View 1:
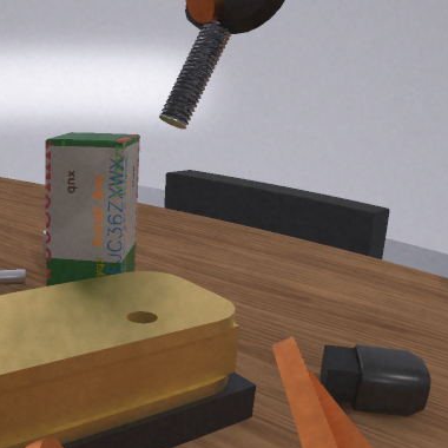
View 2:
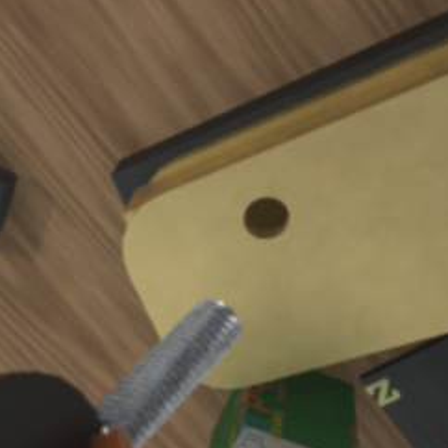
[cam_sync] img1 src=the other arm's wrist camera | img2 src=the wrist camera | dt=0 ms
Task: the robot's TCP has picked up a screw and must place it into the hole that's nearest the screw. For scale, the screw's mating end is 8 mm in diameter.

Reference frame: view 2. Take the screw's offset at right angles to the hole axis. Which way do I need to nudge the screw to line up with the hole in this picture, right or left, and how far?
Right, 5.1 mm
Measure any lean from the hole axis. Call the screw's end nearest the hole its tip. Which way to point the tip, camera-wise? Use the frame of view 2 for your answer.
Away from the camera.
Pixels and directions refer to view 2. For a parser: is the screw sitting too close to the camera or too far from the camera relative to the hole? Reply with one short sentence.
It is too close to the camera.
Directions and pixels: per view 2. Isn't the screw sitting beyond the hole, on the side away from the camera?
No
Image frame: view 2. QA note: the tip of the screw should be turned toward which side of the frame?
Left
